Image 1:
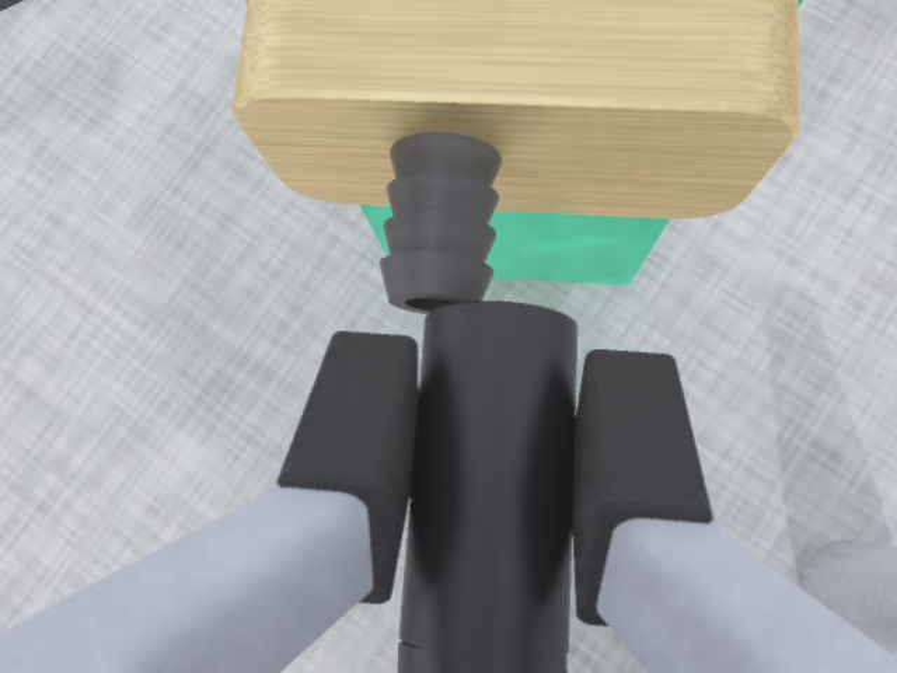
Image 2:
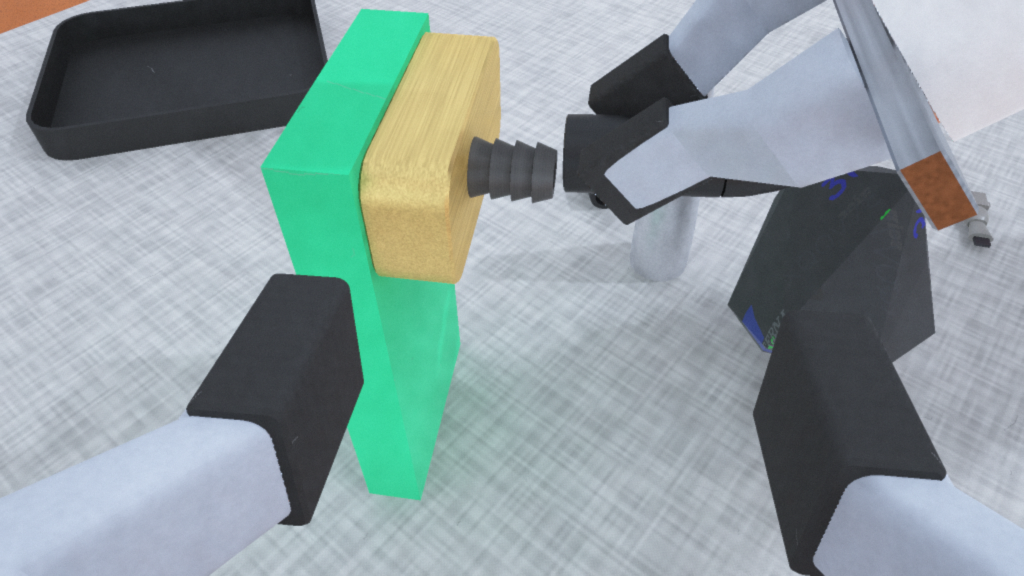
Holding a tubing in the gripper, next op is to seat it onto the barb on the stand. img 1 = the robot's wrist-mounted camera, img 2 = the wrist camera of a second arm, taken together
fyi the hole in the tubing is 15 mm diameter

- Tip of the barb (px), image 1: (433, 305)
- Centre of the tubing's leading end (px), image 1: (500, 323)
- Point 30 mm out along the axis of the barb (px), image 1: (413, 552)
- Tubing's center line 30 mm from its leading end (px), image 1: (486, 576)
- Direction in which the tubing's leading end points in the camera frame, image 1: [0.07, -0.97, 0.25]
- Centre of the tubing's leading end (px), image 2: (565, 153)
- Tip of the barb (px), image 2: (554, 174)
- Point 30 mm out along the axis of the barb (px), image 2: (682, 185)
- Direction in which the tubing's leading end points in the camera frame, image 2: [-0.99, -0.05, 0.14]
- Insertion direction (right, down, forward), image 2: [-0.99, -0.11, 0.11]
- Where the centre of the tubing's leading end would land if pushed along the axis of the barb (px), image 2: (558, 152)
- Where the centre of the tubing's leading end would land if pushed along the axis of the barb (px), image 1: (501, 308)

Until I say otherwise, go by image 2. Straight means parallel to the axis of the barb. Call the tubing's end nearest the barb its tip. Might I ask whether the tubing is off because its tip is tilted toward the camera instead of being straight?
No

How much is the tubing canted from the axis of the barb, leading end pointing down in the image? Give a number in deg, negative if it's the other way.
+3

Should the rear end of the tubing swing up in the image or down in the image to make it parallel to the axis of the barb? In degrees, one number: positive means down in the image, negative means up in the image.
+3

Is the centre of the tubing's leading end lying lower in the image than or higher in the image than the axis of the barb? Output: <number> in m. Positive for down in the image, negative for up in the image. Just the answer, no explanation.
-0.0052

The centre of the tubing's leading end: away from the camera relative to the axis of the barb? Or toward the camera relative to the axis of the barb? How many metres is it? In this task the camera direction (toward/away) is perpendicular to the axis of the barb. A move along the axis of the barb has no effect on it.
Away, 0.0068 m

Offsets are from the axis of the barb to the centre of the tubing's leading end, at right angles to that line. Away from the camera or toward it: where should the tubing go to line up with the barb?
Toward it

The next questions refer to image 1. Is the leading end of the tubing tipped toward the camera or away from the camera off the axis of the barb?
Away

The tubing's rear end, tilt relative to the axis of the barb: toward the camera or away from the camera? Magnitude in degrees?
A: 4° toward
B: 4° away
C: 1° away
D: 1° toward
A

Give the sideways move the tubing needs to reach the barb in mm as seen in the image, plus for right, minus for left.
-8.5 mm

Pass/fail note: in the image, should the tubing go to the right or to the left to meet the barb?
To the left
